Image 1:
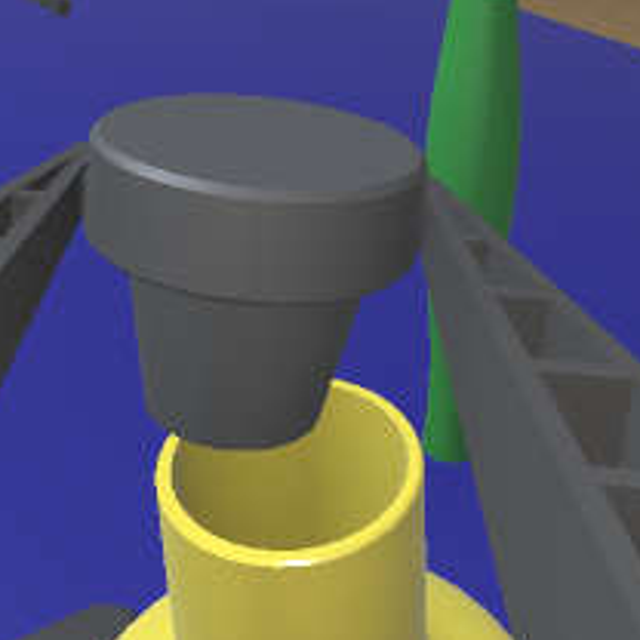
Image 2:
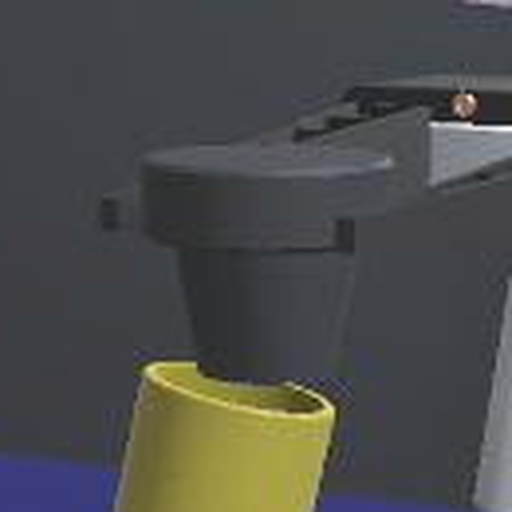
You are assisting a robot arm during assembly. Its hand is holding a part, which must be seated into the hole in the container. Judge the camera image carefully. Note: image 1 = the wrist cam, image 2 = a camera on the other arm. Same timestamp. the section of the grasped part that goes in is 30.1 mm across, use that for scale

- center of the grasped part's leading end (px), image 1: (233, 400)
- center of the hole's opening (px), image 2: (240, 388)

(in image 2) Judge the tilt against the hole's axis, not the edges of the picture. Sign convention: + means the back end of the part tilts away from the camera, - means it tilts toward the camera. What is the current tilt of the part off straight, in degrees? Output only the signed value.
-2

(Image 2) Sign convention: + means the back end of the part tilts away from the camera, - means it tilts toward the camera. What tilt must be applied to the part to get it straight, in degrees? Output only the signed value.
+2
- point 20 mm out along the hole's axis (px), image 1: (280, 324)
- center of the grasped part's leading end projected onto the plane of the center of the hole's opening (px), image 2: (258, 400)

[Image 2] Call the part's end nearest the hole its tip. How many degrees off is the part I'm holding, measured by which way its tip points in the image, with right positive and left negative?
12°

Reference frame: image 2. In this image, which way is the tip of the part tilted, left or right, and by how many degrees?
Right, 12 degrees
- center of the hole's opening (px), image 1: (289, 457)

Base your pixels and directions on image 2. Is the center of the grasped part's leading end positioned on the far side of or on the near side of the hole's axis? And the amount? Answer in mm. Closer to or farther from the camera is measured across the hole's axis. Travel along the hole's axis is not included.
7.8 mm to the near side
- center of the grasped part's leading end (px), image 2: (265, 370)
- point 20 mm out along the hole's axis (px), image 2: (264, 276)
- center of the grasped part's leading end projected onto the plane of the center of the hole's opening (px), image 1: (236, 434)
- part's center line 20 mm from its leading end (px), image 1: (248, 257)

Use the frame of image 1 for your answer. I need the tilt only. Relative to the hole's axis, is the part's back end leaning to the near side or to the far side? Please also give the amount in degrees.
7° to the far side

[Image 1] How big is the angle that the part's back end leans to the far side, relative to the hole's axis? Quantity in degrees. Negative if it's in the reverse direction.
7
